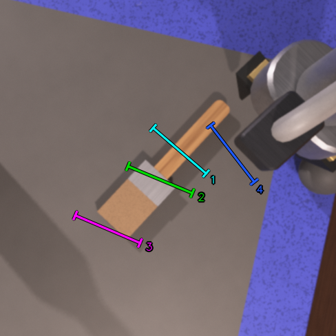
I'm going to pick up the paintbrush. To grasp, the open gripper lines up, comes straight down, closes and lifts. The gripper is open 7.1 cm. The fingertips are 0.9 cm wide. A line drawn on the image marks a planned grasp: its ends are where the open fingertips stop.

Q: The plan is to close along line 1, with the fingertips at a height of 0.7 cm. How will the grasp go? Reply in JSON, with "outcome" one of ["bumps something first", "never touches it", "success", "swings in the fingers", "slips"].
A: {"outcome": "success"}
